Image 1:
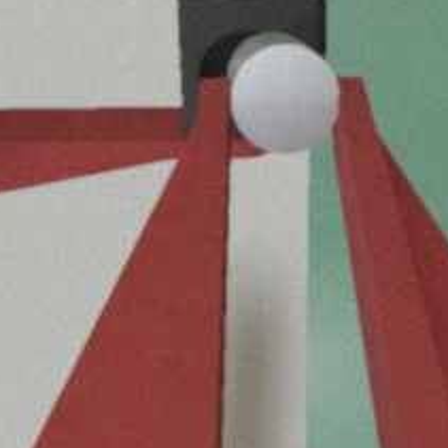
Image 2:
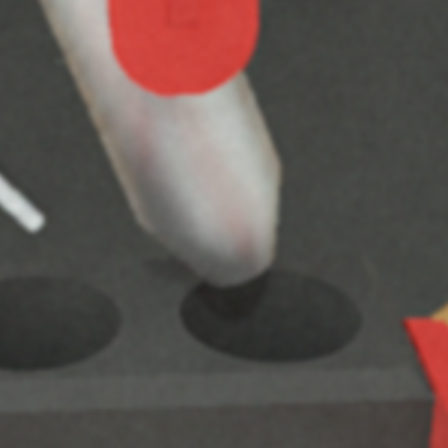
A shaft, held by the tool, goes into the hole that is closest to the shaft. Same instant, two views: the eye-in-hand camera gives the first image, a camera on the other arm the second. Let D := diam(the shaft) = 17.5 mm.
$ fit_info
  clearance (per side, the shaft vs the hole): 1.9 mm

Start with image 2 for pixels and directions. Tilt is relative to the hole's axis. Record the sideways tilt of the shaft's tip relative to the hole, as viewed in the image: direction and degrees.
Right, 22°

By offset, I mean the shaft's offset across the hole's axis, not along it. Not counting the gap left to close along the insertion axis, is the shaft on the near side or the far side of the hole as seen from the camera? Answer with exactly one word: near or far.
far

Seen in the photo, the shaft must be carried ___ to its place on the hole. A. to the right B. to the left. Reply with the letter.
A

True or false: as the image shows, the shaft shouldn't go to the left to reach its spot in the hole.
True

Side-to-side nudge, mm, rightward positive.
4 mm
